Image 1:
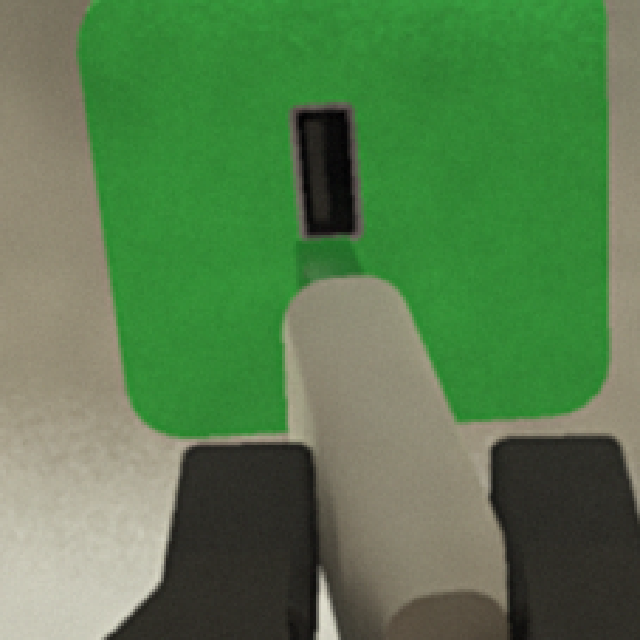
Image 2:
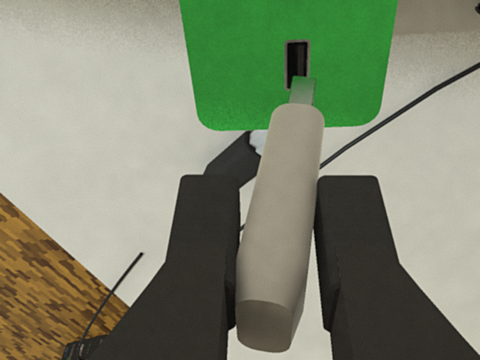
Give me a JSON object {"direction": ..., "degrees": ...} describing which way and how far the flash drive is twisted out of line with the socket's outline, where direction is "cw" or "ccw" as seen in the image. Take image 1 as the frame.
{"direction": "cw", "degrees": 2}
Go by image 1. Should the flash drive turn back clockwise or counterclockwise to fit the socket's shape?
counterclockwise
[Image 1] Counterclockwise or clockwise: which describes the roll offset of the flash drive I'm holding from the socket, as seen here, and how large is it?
Clockwise, 2°.
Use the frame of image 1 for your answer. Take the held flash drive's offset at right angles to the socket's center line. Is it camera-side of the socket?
No.
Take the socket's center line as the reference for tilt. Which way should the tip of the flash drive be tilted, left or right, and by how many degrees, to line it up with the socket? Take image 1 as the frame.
Right, 9 degrees
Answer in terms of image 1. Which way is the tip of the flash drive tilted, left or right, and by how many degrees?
Left, 9 degrees
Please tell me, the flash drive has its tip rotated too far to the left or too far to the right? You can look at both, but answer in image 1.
Too far to the left.
